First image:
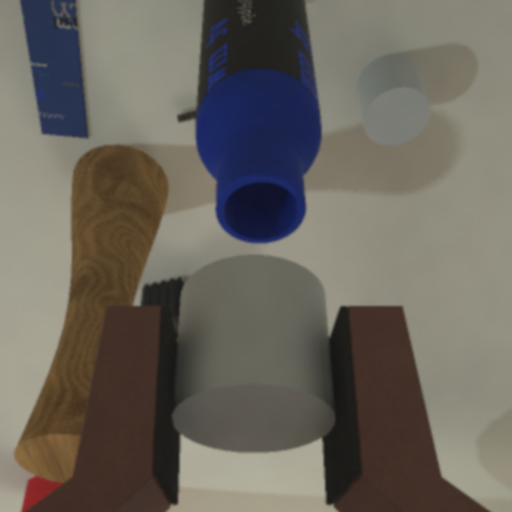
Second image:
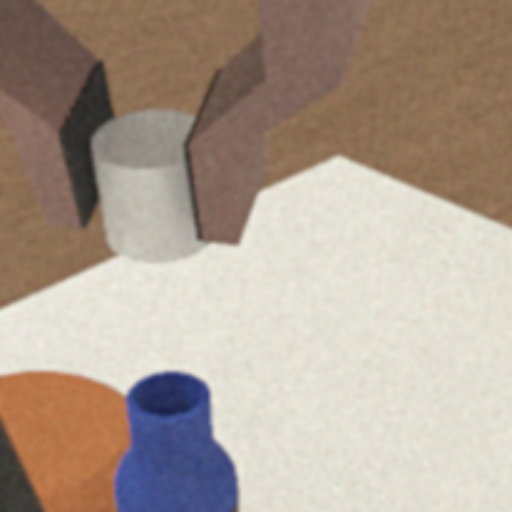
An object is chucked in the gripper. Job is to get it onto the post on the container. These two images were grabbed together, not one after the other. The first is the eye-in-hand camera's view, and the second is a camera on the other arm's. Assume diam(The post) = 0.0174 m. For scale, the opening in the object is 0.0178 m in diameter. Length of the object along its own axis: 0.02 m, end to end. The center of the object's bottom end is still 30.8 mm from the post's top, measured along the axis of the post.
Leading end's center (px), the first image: (252, 299)
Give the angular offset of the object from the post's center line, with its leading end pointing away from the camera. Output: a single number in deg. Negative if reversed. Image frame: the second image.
4
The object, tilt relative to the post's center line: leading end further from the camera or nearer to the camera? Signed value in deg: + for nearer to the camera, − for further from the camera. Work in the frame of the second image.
-4
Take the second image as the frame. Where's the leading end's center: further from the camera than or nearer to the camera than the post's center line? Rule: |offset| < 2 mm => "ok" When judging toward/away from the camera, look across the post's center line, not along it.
Further
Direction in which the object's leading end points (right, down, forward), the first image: [0.01, -0.85, 0.53]
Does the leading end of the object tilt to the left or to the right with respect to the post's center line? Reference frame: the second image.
Right
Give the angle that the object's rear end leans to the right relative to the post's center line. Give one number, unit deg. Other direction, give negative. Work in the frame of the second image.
-2
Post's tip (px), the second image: (168, 394)
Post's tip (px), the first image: (260, 212)
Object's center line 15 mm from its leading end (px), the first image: (253, 390)
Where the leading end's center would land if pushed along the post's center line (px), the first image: (250, 167)
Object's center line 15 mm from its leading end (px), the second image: (153, 162)
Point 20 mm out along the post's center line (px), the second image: (160, 310)
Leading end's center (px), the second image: (162, 232)
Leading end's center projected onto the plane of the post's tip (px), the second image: (173, 364)
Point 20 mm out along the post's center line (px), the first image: (263, 291)
